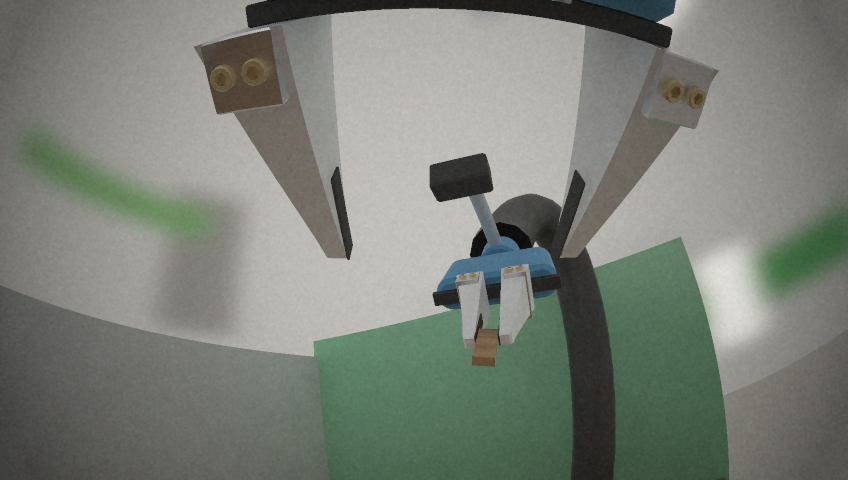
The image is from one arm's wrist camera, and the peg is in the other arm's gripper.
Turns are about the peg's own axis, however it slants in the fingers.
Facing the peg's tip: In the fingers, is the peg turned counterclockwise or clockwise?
Clockwise
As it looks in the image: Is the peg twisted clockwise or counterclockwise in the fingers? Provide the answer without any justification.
Clockwise
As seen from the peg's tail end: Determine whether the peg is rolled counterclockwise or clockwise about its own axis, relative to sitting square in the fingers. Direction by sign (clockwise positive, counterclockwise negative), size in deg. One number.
-11.1
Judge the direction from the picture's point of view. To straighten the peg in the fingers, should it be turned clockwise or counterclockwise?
Counterclockwise
